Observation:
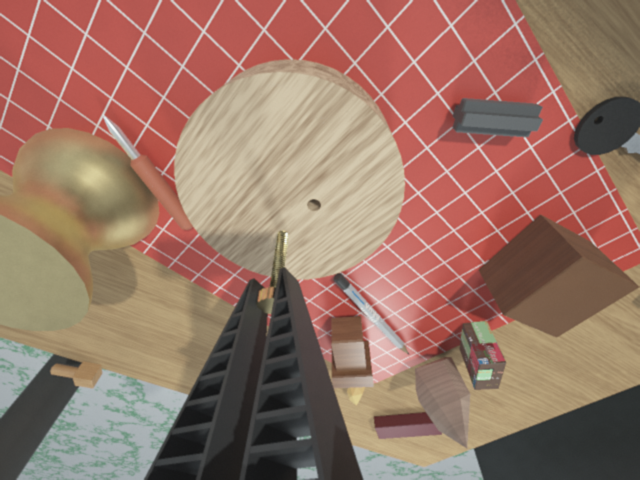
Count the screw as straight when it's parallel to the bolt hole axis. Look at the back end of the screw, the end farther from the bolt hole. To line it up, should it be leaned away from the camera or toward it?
Toward it
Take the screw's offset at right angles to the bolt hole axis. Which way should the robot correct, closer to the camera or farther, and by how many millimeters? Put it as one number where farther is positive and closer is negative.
-19.4 mm
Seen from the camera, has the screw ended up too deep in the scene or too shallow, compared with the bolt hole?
Too deep
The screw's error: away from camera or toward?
Away from the camera.
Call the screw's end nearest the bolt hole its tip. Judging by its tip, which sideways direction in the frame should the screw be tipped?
Right
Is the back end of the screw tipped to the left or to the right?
right
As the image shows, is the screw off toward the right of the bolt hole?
No
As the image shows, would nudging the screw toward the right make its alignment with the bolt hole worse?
No
